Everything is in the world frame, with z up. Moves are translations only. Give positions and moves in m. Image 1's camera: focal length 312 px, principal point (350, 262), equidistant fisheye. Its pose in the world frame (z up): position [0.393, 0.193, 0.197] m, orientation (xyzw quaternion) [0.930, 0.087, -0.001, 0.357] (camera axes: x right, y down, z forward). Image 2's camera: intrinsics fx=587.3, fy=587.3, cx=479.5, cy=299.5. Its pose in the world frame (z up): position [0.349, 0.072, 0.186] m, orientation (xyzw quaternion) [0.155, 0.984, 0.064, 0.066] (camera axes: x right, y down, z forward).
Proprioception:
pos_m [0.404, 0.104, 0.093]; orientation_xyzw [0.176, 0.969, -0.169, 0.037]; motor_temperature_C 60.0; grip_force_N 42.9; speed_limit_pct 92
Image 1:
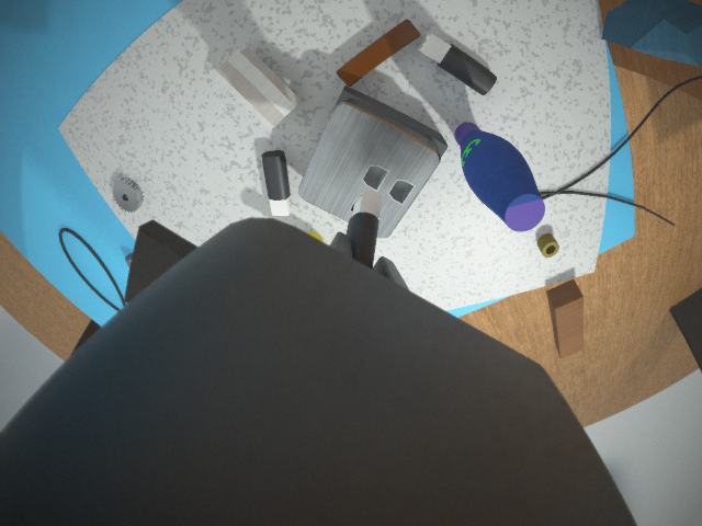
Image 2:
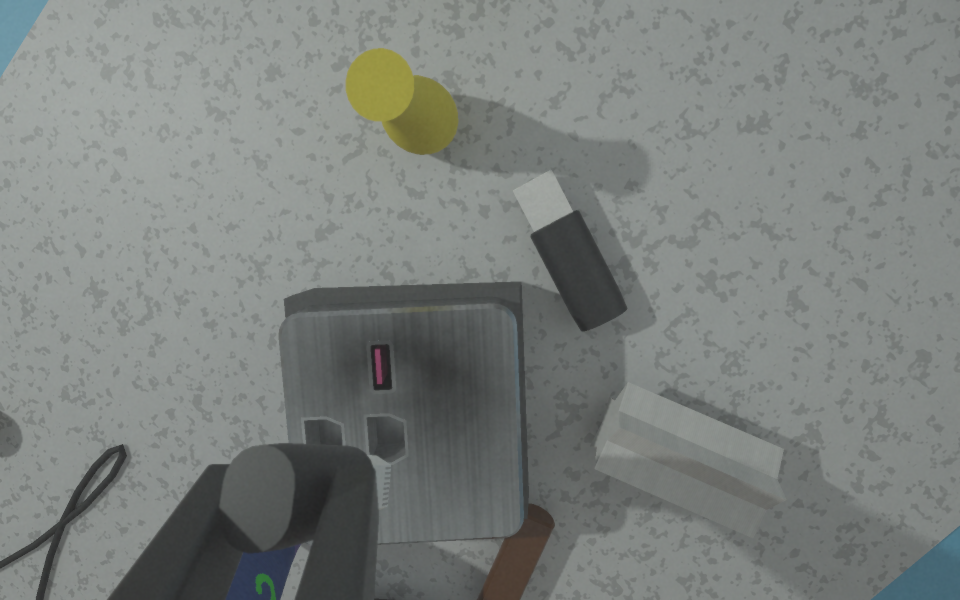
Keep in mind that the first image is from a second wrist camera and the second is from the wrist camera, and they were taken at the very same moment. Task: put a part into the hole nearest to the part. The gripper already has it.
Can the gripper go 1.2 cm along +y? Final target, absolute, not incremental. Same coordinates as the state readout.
[0.404, 0.116, 0.093]
